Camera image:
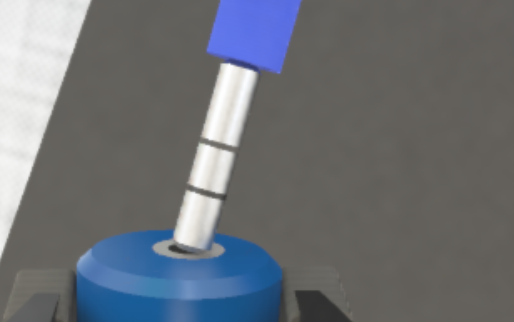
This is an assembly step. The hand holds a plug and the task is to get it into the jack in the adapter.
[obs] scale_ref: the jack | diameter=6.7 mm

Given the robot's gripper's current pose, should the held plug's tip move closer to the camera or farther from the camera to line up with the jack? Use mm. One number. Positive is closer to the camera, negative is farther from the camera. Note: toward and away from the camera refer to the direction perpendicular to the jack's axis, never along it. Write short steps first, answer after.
Tip at x=190, y=249, jack at x=188, y=248
Gap along the axis ≈ 0.7 mm
Pushed straight in, it lands at x=190, y=254
Its miss has a component of 5.4 px closer to the camera
Scale that way ≈ 1.75 px/mm
Offset = 5.4 / 1.75 = 3.1 mm
Answer: -3.1
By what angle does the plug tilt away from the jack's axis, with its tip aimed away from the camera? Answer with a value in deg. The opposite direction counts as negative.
-8
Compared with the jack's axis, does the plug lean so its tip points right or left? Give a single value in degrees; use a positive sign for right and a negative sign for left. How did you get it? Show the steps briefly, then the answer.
Tip at x=190, y=249
30 mm back along its center line: x=243, y=62
If it were straight, that would be at x=197, y=56
The difference has a component of 46.2 px right
At about 6.63 px/mm, that's 46.2 / 6.63 = 7.0 mm
Its tail end leans asin(7.0 / 30) = 13° that way, so its tip points left
Answer: -13
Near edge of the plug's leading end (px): x=190, y=251
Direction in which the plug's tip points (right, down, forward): [-0.27, 0.95, 0.16]
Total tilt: 16°
